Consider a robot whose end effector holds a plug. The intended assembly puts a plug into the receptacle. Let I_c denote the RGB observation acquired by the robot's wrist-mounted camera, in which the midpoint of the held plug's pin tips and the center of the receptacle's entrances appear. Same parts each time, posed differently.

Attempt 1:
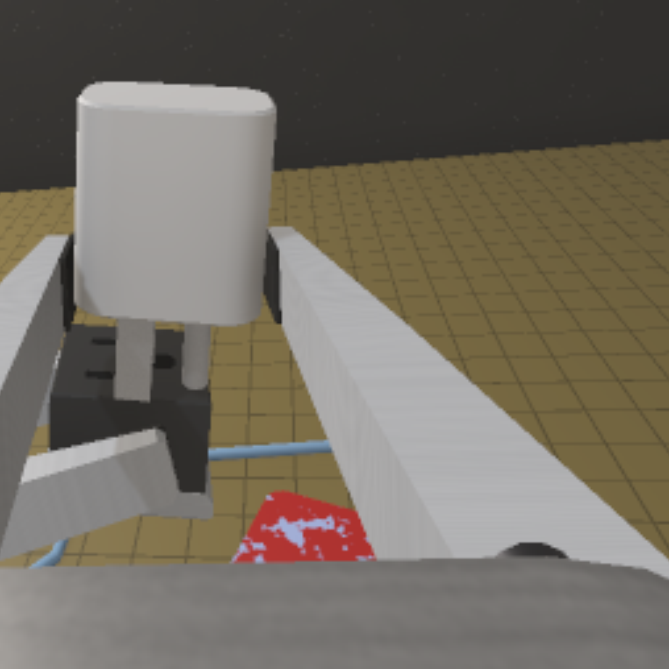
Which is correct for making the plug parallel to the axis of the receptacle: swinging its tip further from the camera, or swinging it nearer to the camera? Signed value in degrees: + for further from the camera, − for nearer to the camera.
0
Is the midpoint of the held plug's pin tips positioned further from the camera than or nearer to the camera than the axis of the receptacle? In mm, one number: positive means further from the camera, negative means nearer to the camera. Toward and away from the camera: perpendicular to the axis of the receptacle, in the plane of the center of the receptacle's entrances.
-10
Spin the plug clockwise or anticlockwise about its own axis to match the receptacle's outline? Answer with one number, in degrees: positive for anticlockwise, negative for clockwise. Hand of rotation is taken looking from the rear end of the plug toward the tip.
+3

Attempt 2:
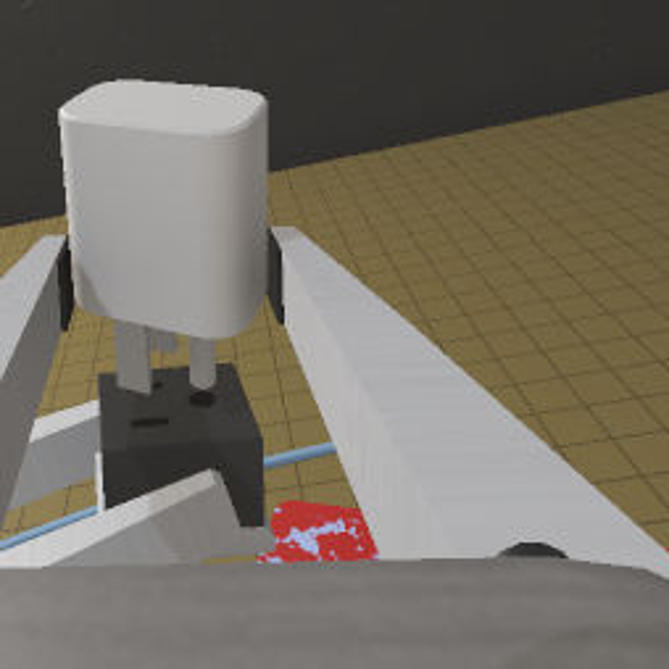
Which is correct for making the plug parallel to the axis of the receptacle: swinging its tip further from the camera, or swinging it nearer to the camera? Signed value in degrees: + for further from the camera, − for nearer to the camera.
-8
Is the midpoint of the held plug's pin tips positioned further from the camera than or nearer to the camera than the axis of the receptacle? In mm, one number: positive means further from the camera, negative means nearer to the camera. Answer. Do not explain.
-6
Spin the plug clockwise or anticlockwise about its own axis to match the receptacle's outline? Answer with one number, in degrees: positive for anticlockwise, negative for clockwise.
+29

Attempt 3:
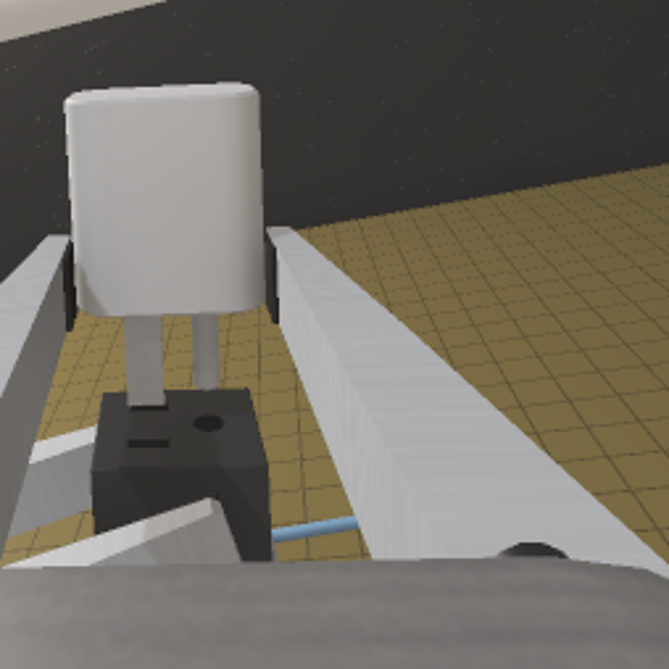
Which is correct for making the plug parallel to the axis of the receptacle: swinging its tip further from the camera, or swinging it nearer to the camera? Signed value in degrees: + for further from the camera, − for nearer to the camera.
0
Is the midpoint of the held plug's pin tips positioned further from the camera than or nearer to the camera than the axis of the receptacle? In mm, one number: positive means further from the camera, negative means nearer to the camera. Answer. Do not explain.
0
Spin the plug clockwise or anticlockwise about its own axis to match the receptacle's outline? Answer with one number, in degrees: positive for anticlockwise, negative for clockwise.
0
